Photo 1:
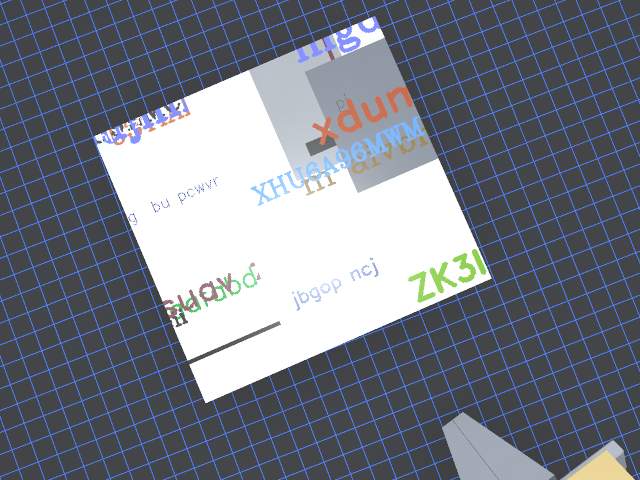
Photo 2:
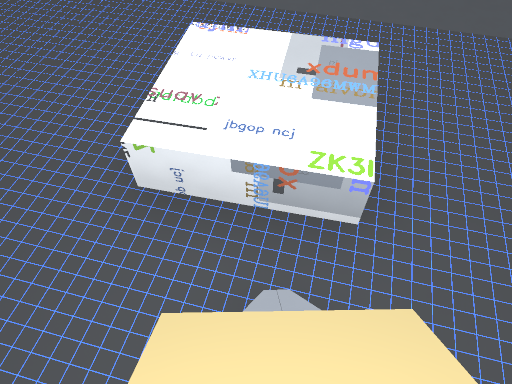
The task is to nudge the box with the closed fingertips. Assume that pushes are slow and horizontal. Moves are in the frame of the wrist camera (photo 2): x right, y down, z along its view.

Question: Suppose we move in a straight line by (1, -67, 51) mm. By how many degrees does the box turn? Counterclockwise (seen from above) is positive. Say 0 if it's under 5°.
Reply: 0
